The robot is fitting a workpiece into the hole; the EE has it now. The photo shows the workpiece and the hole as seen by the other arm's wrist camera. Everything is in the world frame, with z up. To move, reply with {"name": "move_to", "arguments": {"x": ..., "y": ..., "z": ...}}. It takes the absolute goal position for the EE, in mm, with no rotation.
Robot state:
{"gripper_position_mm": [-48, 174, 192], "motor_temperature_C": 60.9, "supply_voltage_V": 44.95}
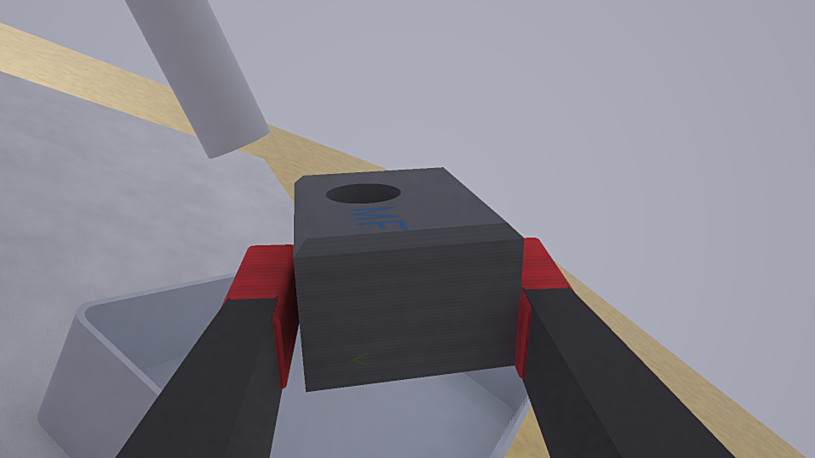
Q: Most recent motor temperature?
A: 60.9 C

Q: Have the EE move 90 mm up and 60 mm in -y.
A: {"name": "move_to", "arguments": {"x": -48, "y": 114, "z": 282}}
